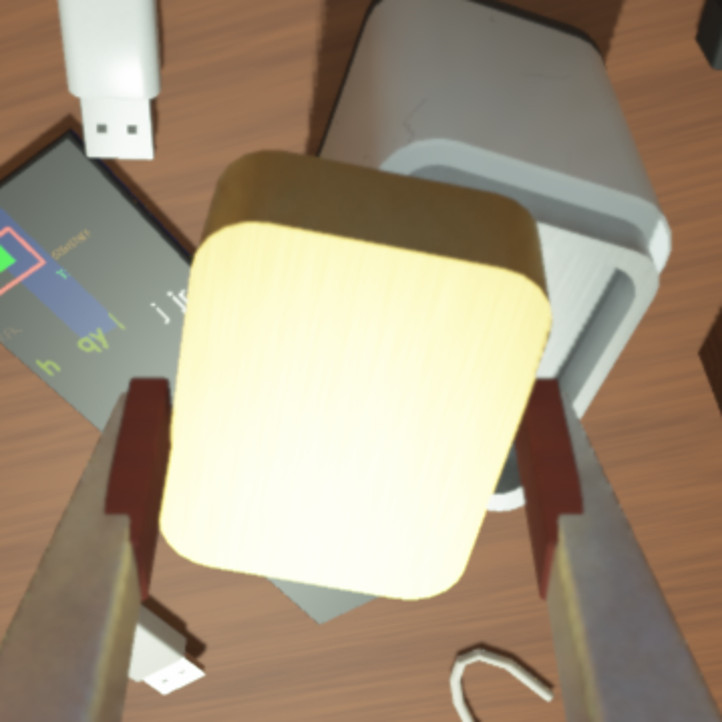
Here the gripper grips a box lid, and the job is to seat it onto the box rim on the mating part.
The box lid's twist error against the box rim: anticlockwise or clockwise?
The twist error is anticlockwise.
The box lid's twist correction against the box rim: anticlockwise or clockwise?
The twist correction is clockwise.
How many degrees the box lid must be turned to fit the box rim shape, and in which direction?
8° clockwise
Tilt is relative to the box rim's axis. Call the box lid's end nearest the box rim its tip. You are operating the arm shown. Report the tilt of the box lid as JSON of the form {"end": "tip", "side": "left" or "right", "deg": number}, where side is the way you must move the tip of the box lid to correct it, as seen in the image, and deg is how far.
{"end": "tip", "side": "left", "deg": 3}
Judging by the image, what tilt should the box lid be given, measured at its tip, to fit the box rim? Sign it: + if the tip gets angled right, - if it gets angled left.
-3°
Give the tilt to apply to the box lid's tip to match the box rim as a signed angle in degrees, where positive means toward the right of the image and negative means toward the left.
-3°
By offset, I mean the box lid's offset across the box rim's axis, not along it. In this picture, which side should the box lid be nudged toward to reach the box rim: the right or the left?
It should be nudged toward the right.
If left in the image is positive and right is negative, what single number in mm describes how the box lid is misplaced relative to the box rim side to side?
+16.7 mm
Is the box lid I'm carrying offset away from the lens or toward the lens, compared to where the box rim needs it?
It's offset toward the lens.
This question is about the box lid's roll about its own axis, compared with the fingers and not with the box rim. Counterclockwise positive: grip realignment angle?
+11°
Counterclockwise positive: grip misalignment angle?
-11°
